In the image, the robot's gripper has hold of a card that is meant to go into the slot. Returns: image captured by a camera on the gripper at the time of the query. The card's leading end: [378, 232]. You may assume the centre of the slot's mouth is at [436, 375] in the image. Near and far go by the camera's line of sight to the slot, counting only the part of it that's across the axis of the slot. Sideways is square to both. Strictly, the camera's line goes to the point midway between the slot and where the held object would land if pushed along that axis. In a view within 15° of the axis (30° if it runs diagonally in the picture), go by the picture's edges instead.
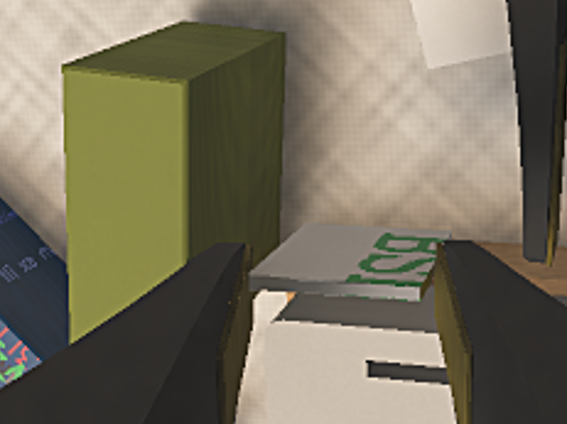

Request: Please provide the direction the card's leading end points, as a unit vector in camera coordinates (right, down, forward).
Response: [0.17, -0.20, 0.96]

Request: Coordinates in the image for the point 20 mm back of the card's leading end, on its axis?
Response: [351, 265]

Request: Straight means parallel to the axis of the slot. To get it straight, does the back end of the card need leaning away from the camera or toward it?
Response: Away from the camera

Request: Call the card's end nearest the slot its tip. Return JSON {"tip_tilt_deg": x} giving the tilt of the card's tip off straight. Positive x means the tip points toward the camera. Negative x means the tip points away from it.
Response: {"tip_tilt_deg": -6.9}

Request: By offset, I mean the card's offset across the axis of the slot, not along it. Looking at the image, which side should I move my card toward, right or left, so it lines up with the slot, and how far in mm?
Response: Right, 21 mm

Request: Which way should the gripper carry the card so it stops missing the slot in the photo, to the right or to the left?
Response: It should carry it to the right.

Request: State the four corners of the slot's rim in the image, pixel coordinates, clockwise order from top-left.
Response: [366, 360], [507, 373], [507, 390], [366, 376]

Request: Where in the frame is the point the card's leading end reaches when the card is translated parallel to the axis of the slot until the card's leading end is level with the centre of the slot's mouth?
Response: [391, 216]

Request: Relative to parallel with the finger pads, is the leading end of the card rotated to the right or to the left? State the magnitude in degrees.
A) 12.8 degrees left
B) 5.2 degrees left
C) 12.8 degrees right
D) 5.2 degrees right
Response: C

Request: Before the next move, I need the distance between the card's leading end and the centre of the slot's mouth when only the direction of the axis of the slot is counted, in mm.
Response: 8

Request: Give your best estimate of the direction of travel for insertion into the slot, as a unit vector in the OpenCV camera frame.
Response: [0.24, -0.30, 0.92]

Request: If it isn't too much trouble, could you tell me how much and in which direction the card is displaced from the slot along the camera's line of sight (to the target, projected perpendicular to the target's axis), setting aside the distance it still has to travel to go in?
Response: 22 mm toward the camera

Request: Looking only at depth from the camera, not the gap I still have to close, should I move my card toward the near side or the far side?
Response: Toward the far side.

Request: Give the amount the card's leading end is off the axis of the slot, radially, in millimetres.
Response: 30
